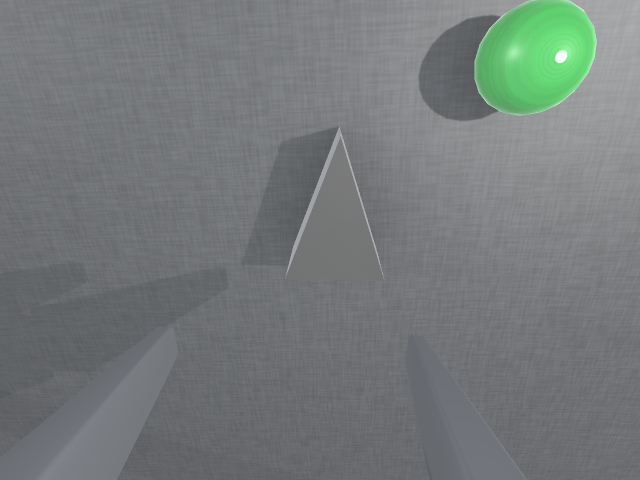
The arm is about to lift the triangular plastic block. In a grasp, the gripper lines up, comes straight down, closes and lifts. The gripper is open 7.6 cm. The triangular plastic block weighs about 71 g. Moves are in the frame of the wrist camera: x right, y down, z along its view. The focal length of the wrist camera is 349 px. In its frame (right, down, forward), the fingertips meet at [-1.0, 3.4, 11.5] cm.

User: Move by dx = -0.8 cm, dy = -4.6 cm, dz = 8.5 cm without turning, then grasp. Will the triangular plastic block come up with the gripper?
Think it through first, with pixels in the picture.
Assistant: Open fingertips: [223, 216] and [356, 220]
Their height above the table: 1.5 cm
Way in: a finger hits the triangular plastic block at [359, 247].
Answer: No

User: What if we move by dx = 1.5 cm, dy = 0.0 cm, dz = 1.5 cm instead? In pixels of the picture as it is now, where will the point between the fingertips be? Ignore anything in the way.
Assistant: [334, 331]

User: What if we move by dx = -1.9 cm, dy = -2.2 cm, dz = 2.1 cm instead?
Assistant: [245, 270]

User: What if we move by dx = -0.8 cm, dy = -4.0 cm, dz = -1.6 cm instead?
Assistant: [256, 217]

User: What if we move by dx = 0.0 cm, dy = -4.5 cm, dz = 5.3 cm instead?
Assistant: [299, 217]
